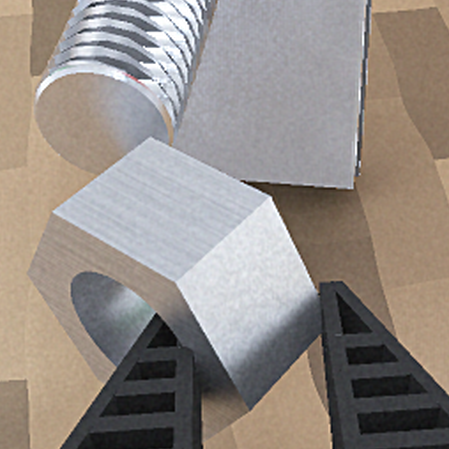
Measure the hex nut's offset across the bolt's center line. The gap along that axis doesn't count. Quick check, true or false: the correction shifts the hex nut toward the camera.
True

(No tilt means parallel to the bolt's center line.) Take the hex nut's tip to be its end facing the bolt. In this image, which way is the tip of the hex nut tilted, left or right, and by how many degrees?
Right, 28 degrees

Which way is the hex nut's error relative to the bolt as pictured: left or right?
Right
